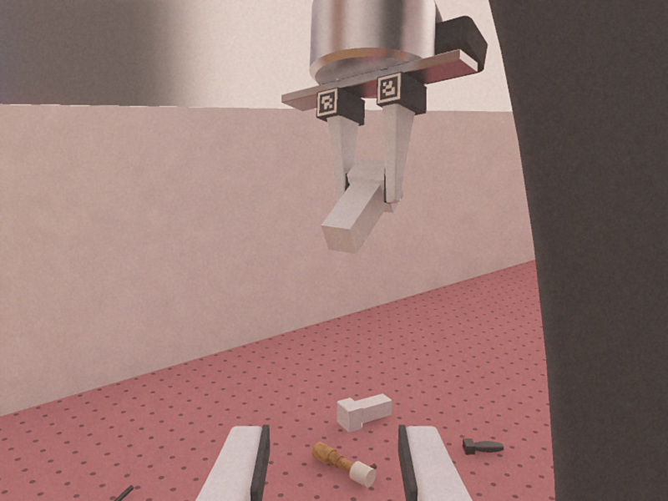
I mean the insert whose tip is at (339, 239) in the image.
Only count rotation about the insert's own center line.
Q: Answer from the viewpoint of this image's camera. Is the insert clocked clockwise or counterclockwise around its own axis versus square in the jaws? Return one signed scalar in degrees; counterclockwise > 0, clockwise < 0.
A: -13.2

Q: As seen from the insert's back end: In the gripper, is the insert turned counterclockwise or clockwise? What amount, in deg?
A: 13.2° counterclockwise
